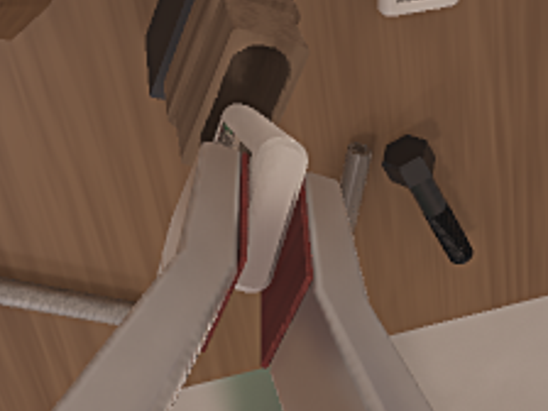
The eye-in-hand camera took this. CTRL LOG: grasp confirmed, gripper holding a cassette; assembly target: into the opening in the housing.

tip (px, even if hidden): (227, 160)
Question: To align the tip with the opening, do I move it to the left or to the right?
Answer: right
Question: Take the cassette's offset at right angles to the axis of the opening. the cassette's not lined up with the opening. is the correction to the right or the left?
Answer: to the right
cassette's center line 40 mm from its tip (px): (258, 205)
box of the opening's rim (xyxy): [200, 45, 289, 164]
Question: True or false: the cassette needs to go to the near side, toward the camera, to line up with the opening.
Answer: True
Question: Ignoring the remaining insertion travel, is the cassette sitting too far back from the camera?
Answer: Yes.
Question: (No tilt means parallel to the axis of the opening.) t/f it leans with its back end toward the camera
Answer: true
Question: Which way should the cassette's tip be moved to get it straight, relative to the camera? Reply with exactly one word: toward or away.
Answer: toward
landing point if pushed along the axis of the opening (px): (224, 148)
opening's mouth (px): (244, 107)
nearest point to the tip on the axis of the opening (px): (247, 118)
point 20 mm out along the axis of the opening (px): (259, 157)
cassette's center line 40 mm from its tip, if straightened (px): (255, 288)
